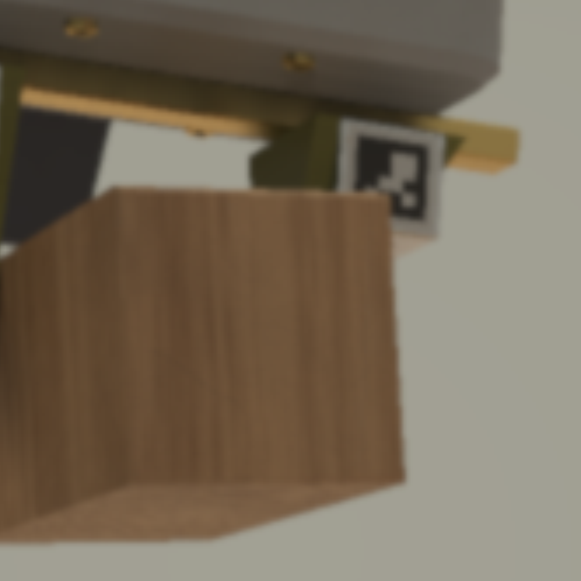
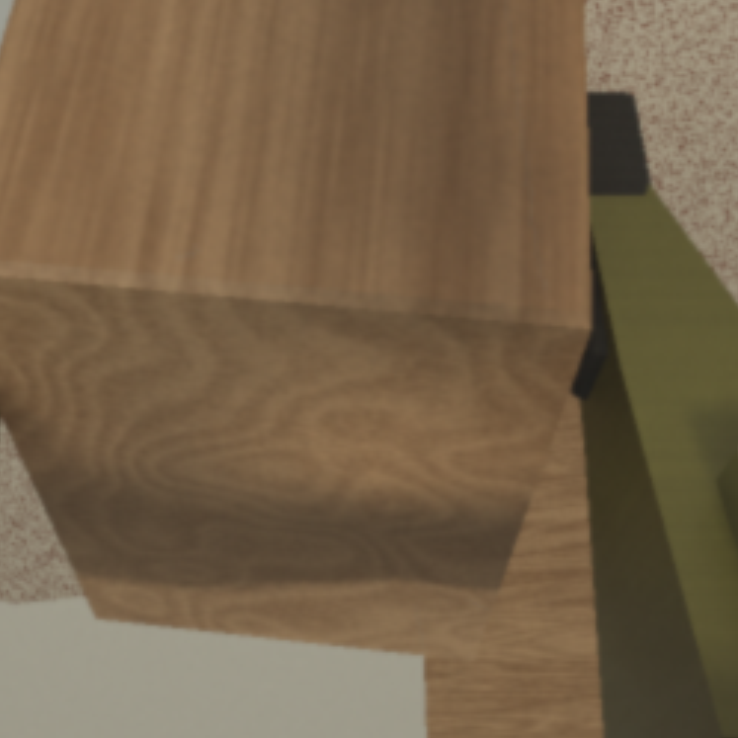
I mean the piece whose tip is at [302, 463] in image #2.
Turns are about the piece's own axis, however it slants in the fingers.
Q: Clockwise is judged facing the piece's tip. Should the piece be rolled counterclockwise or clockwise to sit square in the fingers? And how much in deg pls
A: 6.6° clockwise
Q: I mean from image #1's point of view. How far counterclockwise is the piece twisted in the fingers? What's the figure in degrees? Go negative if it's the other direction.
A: +6.6
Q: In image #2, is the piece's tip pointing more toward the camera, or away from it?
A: away
